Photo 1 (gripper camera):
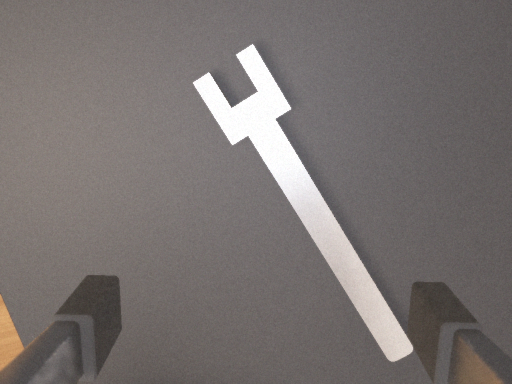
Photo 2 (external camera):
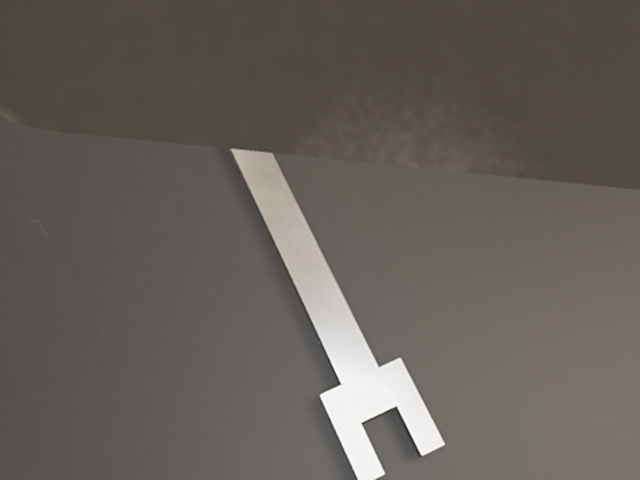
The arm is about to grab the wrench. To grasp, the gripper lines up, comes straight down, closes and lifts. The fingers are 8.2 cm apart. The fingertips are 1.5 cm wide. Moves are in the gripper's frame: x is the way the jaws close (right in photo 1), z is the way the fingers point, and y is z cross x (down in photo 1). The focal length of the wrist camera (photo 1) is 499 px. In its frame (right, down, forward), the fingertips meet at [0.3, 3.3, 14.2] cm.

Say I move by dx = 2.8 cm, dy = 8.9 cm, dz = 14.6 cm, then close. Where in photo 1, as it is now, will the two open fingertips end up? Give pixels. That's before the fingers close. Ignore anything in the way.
[238, 326] and [371, 329]

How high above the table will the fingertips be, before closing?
0.7 cm

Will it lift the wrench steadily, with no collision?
No.

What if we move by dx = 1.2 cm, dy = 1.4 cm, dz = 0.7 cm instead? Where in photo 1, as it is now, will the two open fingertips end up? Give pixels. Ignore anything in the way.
[168, 336] and [437, 341]

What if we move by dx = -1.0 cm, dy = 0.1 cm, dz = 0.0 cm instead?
[87, 305] and [375, 311]

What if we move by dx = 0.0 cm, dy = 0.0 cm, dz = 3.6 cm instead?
[148, 256] and [378, 261]
